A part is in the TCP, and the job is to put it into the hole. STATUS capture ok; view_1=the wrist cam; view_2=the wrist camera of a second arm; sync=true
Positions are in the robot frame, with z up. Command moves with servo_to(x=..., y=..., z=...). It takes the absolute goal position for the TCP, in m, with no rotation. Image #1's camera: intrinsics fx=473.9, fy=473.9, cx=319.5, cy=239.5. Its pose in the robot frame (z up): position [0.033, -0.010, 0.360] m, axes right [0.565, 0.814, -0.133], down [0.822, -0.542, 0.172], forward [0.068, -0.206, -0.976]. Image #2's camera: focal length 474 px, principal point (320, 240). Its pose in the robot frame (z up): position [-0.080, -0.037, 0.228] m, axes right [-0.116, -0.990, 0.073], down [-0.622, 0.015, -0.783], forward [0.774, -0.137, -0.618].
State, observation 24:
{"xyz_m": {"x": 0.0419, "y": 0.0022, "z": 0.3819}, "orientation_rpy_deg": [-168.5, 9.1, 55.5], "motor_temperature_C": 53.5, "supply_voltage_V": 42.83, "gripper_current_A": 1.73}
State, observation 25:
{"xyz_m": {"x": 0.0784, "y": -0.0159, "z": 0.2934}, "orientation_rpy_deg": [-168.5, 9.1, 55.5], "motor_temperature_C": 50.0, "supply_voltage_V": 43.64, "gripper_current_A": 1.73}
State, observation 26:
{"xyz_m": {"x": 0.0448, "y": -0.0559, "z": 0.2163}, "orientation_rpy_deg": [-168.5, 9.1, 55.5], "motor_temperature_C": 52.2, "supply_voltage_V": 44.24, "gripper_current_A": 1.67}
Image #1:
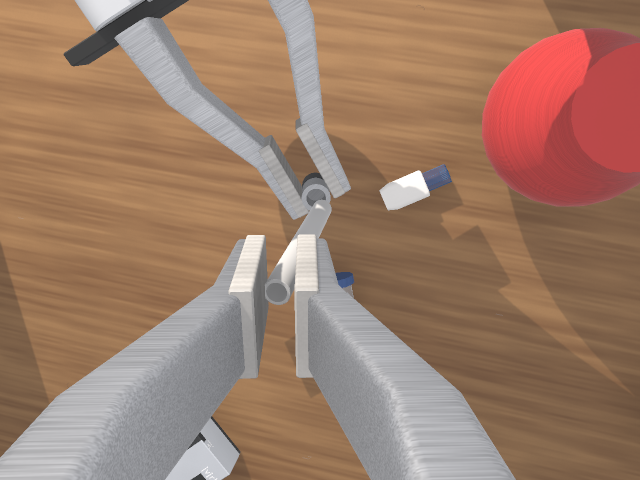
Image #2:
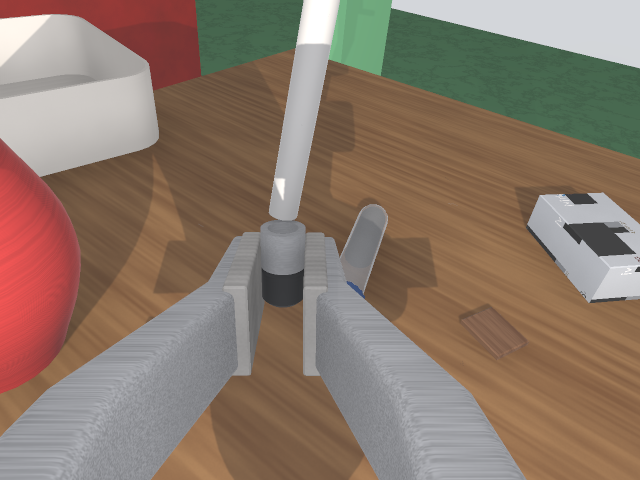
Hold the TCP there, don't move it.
servo_to(x=0.0448, y=-0.0559, z=0.2163)
